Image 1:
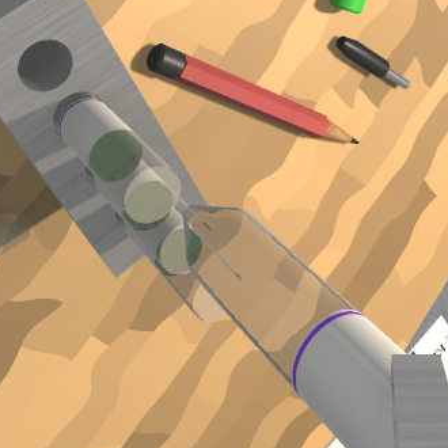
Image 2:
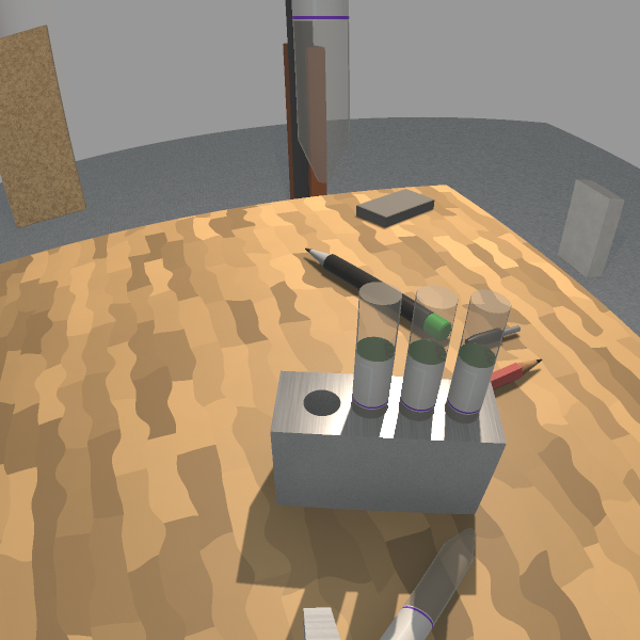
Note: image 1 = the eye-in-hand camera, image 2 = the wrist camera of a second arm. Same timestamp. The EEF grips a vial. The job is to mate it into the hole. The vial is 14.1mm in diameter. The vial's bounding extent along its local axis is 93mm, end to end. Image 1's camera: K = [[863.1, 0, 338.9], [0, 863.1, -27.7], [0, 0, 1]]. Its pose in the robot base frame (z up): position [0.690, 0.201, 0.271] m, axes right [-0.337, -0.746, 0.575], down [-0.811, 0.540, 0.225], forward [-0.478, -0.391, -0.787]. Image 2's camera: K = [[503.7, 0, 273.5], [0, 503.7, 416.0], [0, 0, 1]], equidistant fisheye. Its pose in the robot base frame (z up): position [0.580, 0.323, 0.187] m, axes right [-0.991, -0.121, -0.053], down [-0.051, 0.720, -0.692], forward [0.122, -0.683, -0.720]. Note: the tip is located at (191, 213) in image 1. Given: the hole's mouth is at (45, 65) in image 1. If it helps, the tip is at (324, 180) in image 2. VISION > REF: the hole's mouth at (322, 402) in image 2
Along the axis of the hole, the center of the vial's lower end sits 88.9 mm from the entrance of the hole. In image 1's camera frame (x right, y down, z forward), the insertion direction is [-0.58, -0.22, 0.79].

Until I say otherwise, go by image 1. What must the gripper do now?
It's lined up and straight, so guide it straight in.
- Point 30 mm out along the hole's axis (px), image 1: (83, 104)
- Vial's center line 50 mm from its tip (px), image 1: (346, 369)
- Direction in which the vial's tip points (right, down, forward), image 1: [-0.58, -0.22, 0.79]
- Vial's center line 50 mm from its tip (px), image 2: (320, 7)
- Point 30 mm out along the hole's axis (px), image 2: (323, 341)
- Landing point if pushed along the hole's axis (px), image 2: (322, 402)
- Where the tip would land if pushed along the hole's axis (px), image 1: (45, 66)
